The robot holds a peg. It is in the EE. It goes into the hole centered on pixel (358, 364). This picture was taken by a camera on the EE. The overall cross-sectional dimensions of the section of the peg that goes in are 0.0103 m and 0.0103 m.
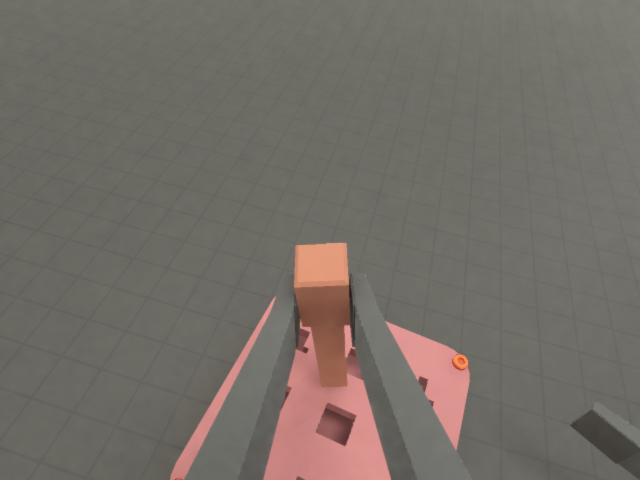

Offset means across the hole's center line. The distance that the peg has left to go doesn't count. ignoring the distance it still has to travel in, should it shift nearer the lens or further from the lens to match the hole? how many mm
further from the lens, 9.2 mm

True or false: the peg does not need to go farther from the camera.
False

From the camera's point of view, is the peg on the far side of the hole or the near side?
The near side

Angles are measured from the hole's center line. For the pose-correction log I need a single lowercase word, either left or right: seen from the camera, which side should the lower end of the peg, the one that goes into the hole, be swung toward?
left

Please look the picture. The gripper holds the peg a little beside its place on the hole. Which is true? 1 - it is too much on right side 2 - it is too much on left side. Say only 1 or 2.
2

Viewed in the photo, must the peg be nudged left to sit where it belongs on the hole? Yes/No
No

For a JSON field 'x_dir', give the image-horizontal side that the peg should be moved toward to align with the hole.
right

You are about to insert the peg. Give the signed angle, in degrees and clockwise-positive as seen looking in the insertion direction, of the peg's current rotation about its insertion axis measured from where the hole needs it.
-23°
